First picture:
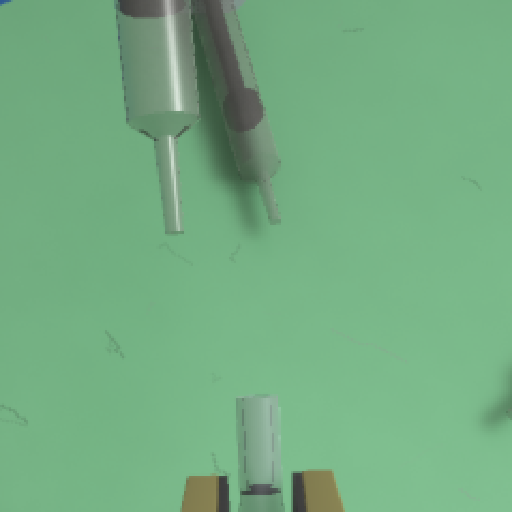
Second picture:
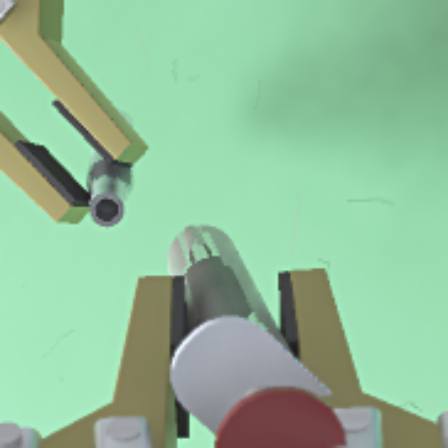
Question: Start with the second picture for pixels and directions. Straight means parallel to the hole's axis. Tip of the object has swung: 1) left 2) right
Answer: 1

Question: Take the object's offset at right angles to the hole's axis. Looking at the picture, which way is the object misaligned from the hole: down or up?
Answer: Up

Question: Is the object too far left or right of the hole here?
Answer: right
